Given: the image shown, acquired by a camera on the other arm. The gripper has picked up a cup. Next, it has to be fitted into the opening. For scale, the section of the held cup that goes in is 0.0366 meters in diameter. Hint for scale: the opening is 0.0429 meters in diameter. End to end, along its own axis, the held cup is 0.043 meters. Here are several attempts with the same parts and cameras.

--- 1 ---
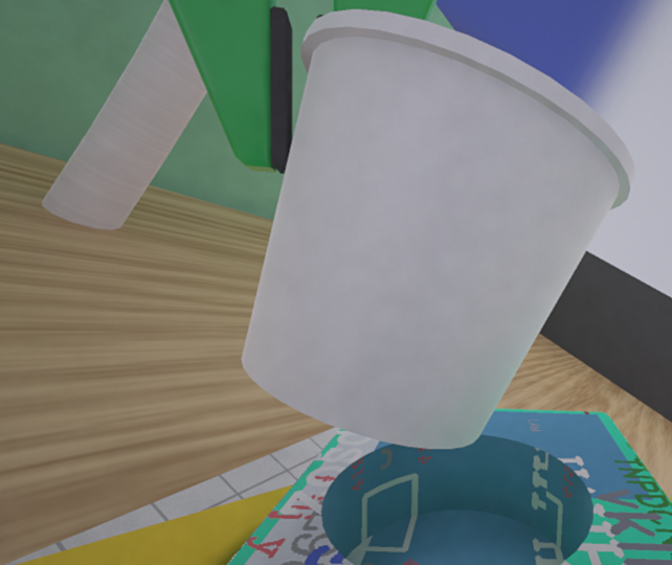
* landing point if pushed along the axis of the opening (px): (368, 497)
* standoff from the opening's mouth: 17.6 mm

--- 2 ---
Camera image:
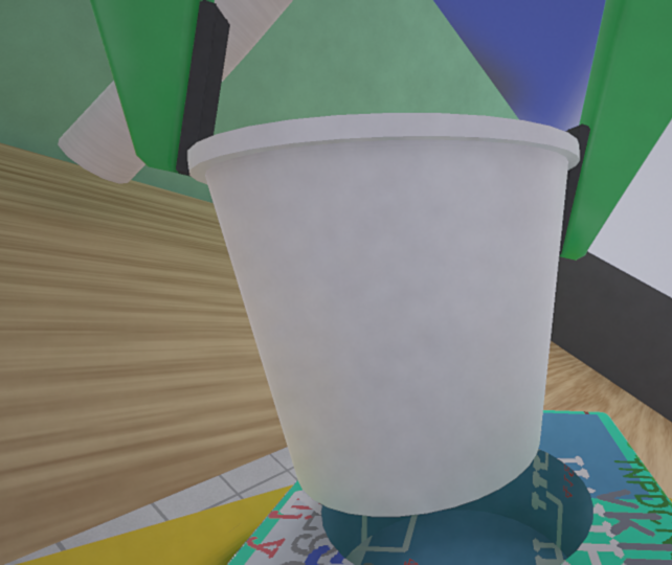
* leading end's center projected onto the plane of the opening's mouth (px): (421, 496)
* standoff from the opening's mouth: 9.1 mm

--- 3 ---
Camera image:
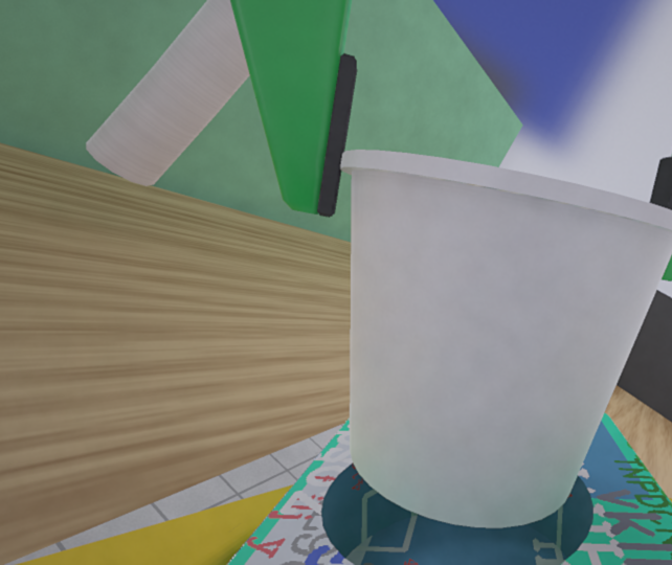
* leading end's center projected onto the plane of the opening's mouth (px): (461, 484)
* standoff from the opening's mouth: 6.0 mm

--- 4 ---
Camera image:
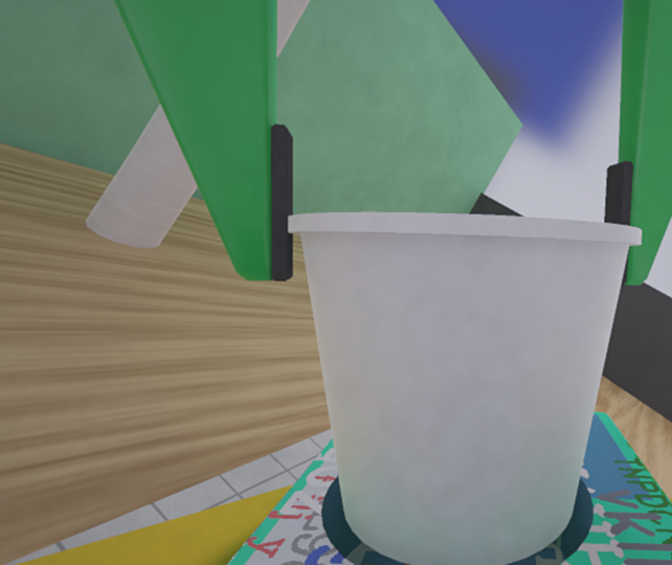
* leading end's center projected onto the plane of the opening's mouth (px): (460, 489)
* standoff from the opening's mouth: 0.1 mm

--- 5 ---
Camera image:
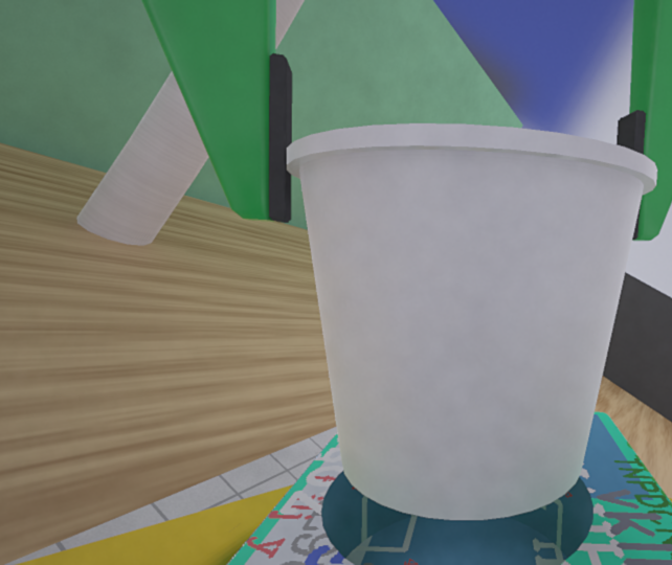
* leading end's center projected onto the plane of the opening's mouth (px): (462, 496)
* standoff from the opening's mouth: 8.0 mm

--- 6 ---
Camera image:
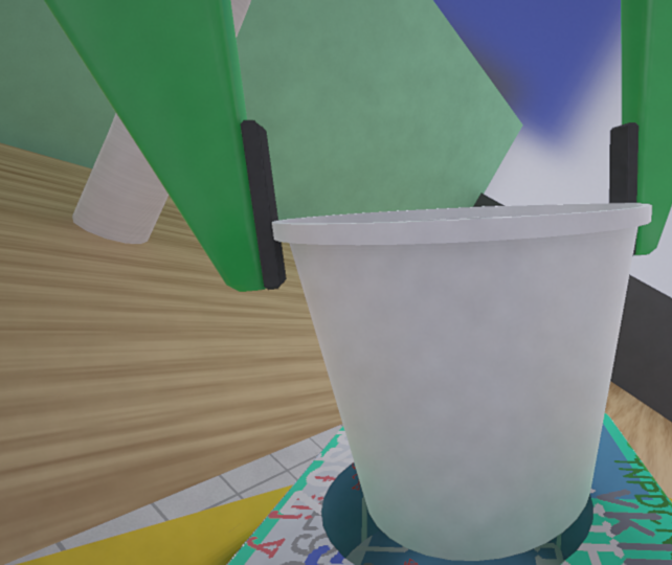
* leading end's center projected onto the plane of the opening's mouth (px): (477, 485)
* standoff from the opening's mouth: 2.7 mm

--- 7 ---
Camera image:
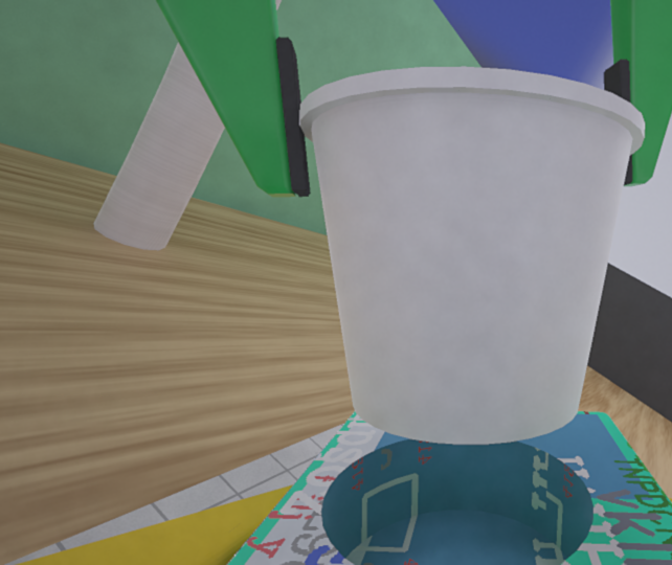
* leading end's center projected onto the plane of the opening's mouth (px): (464, 481)
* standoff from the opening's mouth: 15.0 mm

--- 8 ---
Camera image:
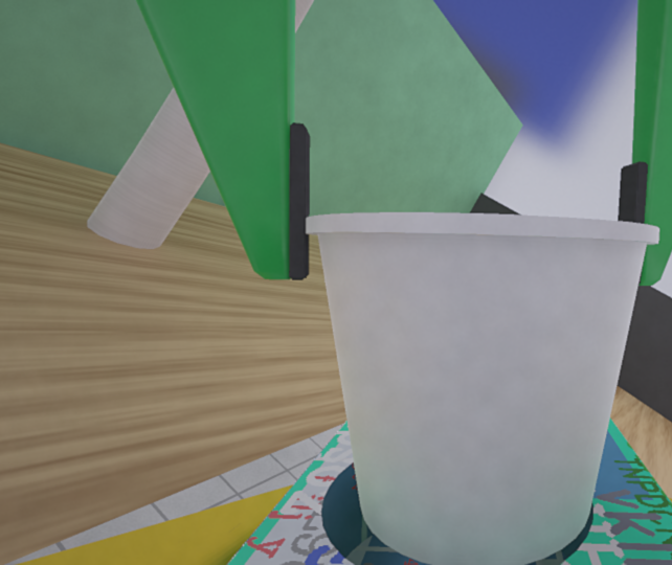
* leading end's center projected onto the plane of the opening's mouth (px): (476, 489)
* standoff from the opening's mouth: 0.3 mm
